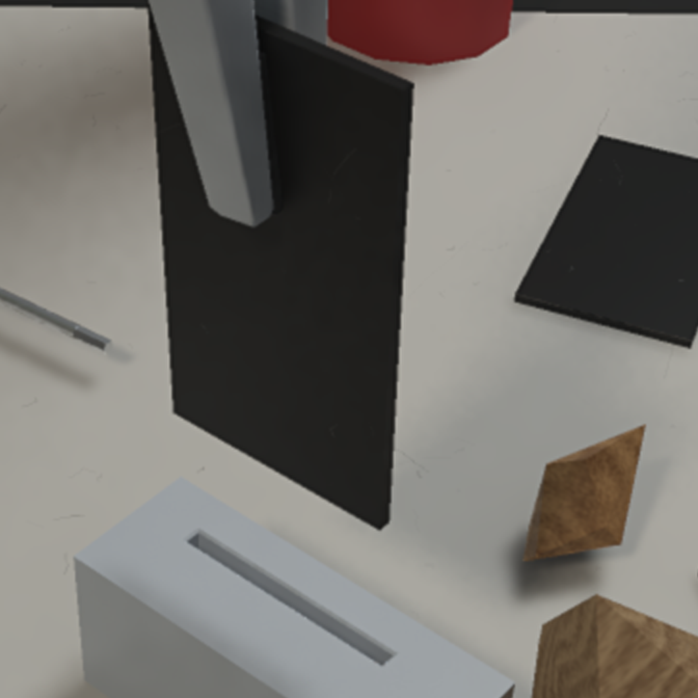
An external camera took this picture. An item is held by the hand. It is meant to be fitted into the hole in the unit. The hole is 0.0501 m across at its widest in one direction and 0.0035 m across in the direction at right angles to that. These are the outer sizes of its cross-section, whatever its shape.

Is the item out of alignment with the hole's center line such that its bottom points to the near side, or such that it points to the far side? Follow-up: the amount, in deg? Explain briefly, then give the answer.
If it were straight, the item would be seen about 47° from end-on
It's seen about 47° from end-on
Its top leans 47 - 47 = 0°
Answer: 0°
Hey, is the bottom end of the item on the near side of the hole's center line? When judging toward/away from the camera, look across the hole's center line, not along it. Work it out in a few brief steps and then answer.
Bottom at [278, 467], hole at [287, 595]
Gap along the axis ≈ 31.7 mm
Pushed straight in, it lands at [274, 586]
Its miss has a component of 8.4 px to the far side
Scale that way ≈ 3.72 px/mm
Offset = 8.4 / 3.72 = 2.3 mm
Answer: no
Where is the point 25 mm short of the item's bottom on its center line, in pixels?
[277, 361]
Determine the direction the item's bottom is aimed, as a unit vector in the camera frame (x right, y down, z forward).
[-0.03, 0.71, 0.70]
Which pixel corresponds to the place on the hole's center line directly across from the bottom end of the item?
[291, 475]
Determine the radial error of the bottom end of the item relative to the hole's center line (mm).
3.3
